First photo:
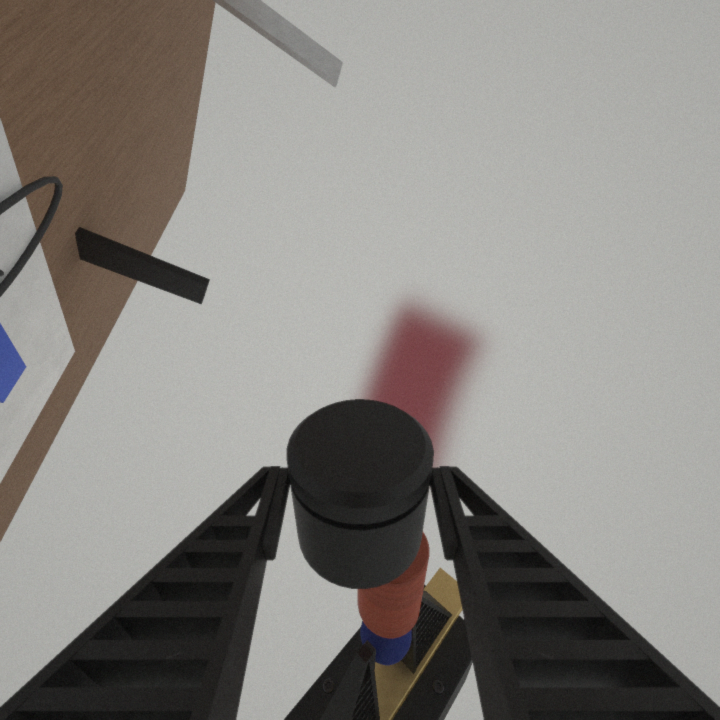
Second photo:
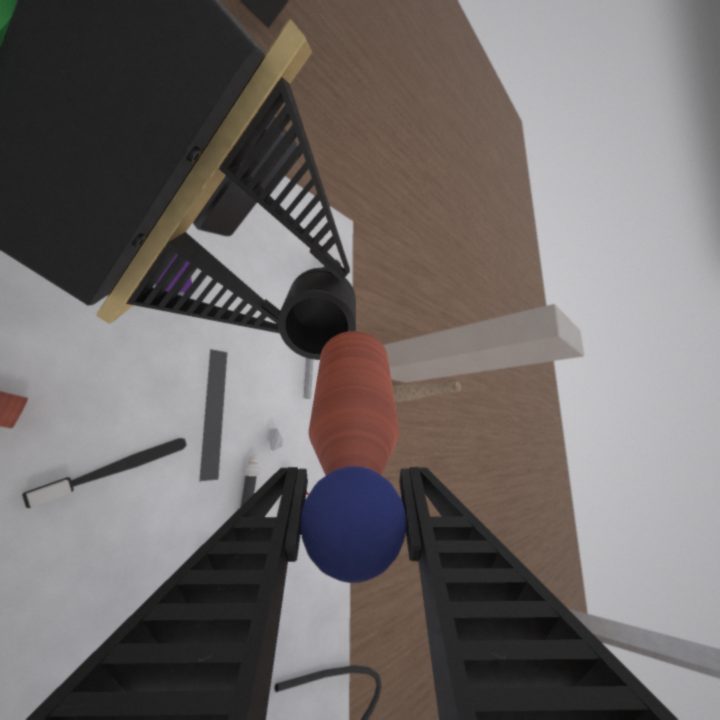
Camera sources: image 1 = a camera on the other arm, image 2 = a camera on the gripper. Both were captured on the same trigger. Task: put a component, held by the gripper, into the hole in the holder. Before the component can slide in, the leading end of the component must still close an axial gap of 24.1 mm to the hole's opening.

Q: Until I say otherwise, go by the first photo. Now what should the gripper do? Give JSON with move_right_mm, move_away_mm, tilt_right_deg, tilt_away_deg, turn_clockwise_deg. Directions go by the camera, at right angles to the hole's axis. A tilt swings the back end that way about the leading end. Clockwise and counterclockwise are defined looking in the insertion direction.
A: {"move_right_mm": -9.1, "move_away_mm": -10.6, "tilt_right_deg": 0, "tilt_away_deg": 0, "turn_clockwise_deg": 0}
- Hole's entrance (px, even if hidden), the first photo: (359, 524)
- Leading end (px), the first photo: (393, 545)
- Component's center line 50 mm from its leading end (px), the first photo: (386, 624)
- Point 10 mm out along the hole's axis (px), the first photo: (359, 549)
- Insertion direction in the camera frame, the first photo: [0.00, -0.86, -0.51]
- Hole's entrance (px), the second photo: (316, 327)
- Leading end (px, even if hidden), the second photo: (354, 360)
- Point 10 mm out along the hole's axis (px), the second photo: (314, 340)
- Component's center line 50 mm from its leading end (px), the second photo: (353, 495)
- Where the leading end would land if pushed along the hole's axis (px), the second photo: (354, 326)
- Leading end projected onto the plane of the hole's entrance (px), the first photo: (398, 490)
